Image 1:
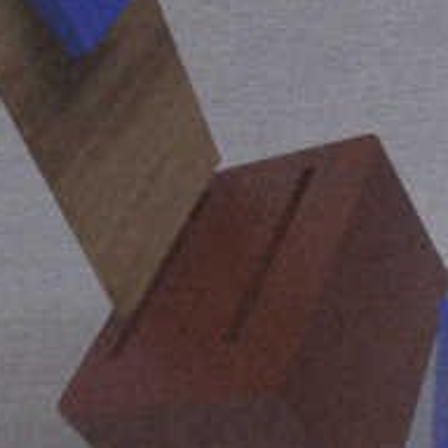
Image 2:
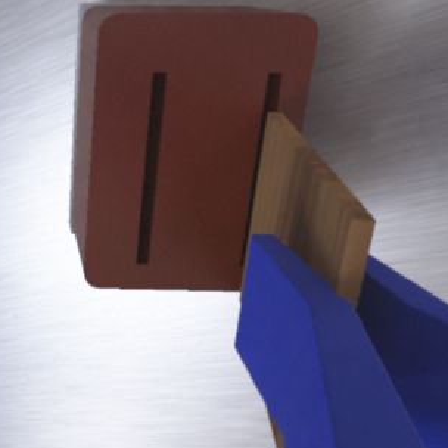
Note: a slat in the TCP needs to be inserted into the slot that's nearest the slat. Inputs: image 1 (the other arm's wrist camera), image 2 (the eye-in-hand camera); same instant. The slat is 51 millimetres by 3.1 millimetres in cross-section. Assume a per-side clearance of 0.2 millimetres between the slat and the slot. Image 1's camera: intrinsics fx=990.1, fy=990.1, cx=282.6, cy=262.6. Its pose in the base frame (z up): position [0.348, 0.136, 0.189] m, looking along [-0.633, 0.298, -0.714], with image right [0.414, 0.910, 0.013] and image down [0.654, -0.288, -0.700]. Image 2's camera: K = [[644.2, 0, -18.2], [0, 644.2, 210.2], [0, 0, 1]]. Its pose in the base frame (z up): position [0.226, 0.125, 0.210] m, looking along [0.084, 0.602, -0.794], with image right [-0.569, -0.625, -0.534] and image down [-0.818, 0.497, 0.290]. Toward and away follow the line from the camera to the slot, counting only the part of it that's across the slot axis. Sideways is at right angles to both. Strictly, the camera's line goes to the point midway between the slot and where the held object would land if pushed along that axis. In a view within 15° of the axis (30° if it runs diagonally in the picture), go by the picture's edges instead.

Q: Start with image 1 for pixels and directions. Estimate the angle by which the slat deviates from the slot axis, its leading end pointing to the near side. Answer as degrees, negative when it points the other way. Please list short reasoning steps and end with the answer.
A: If it were straight, the slat would be seen about 64° from end-on
It's seen about 56° from end-on
Its back end leans 64 - 56 = 8° to the near side, so its leading end points to the far side
So: -8
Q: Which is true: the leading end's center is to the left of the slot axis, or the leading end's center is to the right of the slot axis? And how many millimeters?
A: Right, 6.0 mm
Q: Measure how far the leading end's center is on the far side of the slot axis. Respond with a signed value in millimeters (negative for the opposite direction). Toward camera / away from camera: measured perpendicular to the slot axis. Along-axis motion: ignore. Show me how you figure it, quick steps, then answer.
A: Image 1: leading end at [173, 232], slot at [164, 267]
Image 2: leading end at [259, 210], slot at [259, 174]
Let g be the gap along the axis, d the offset away from image 1's camera, and s the offset to the right in image 1
s ≈ 6.0 mm
In image 1 it looks 5.0 mm out along the axis: 0.89 g + 0.47 d - 0.01 s = 5.0
In image 2 it looks 6.0 mm out along the axis: 0.44 g + 0.89 d - 0.13 s = 6.0
Solving: g = 2.2 mm, d = 6.5 mm
So: 6.5
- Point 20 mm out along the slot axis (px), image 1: [112, 196]
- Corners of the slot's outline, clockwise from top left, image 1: [202, 192], [213, 189], [119, 357], [106, 359]
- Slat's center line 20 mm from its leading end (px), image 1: [139, 157]
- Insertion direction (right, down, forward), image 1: [0.46, 0.72, 0.52]
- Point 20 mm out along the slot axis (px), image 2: [291, 200]
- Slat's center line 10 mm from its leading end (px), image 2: [265, 224]
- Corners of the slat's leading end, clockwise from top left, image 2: [267, 111], [281, 112], [251, 300], [238, 298]
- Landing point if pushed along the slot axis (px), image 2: [255, 207]
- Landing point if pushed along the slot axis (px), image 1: [179, 240]
